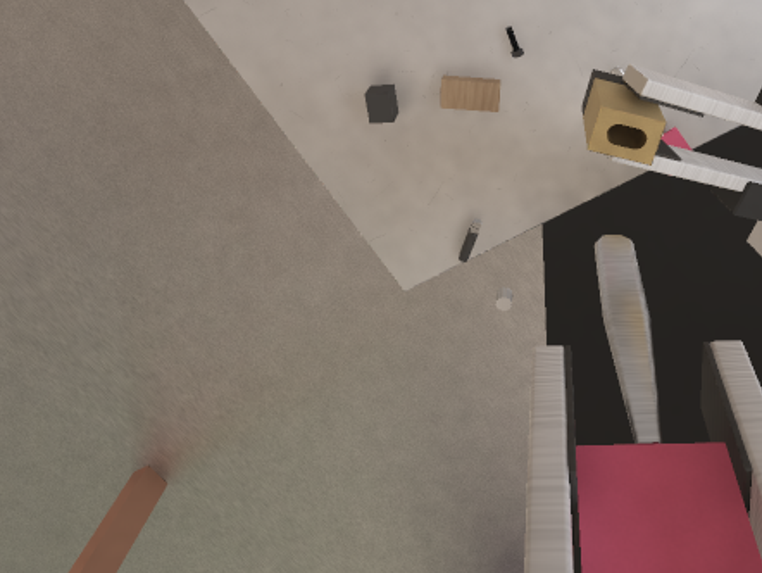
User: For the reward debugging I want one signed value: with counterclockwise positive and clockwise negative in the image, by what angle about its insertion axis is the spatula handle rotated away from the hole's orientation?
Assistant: 18°
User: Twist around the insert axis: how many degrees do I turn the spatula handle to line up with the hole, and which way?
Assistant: 18°, clockwise
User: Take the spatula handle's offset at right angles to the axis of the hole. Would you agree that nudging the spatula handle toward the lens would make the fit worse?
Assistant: No
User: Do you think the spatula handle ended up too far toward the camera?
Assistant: No
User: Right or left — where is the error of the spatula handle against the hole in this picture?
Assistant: Left
